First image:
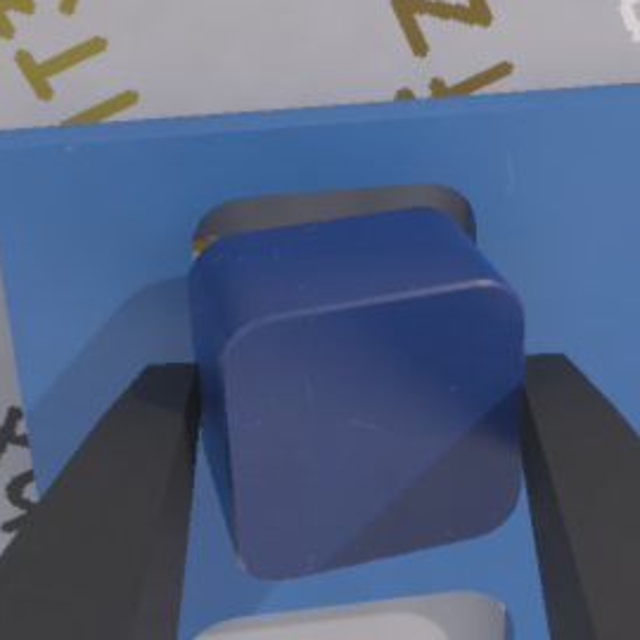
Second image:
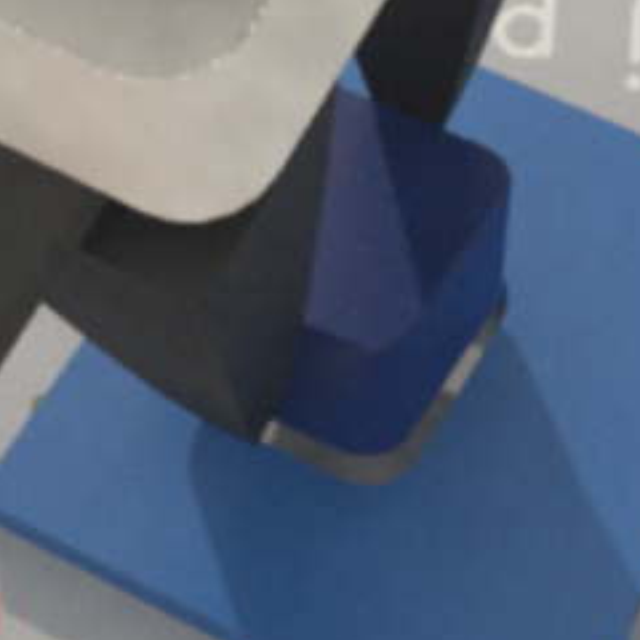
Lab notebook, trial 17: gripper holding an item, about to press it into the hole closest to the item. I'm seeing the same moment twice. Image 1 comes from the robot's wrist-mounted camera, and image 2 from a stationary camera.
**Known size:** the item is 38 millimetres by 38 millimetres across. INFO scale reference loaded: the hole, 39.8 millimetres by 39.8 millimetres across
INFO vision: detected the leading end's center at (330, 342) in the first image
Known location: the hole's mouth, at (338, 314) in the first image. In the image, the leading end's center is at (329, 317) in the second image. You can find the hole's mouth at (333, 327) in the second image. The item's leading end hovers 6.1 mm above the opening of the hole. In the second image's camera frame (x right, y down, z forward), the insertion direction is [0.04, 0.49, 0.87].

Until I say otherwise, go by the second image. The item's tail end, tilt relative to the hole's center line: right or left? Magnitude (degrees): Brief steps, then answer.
Leading end at (329, 317)
20 mm back along its center line: (329, 220)
If it were straight, that would be at (324, 238)
The difference has a component of 6.3 px right
At about 7.79 px/mm, that's 6.3 / 7.79 = 0.8 mm
Its tail end leans asin(0.8 / 20) = 2° that way, so its leading end points left
=> 2° right
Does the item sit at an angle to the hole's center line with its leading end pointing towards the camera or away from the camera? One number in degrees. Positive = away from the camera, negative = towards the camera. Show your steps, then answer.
Leading end at (329, 317)
20 mm back along its center line: (329, 220)
If it were straight, that would be at (324, 238)
The difference has a component of 19.0 px away from the camera
At about 6.59 px/mm, that's 19.0 / 6.59 = 2.9 mm
Its tail end leans asin(2.9 / 20) = 8° that way, so its leading end points towards the camera
=> -8
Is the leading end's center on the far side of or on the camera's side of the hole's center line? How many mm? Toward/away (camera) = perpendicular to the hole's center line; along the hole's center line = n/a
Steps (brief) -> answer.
The second image: leading end at (329, 317), hole at (333, 327)
The first image: leading end at (330, 342), hole at (338, 314)
Let g be the gap along the axis, d the offset away from the second image's camera, and s the offset to the right in the second image
s ≈ -0.5 mm
In the second image it looks 1.4 mm out along the axis: 0.5 g + 0.87 d = 1.4
In the first image it looks 3.5 mm out along the axis: 0.53 g - 0.32 d + 0.78 s = 3.5
Solving: g = 6.2 mm, d = -1.9 mm
=> 1.9 mm to the camera's side
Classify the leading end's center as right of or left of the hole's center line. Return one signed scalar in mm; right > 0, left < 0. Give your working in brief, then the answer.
Leading end at (329, 317), hole at (333, 327)
Gap along the axis ≈ 6.1 mm
Pushed straight in, it lands at (330, 339)
Its miss has a component of 3.5 px left
Scale that way ≈ 7.25 px/mm
Offset = 3.5 / 7.25 = 0.5 mm
=> -0.5
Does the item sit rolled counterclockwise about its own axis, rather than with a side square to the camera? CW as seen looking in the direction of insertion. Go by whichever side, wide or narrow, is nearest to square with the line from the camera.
No
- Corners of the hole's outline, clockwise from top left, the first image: (187, 201), (477, 177), (472, 415), (208, 442)
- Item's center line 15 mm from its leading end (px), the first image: (361, 400)
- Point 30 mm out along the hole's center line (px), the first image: (369, 444)
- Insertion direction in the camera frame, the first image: [-0.14, -0.42, 0.90]
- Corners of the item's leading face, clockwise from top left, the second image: (279, 178), (512, 277), (383, 469), (141, 357)
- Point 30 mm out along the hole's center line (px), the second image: (326, 209)
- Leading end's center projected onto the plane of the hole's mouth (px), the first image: (325, 319)
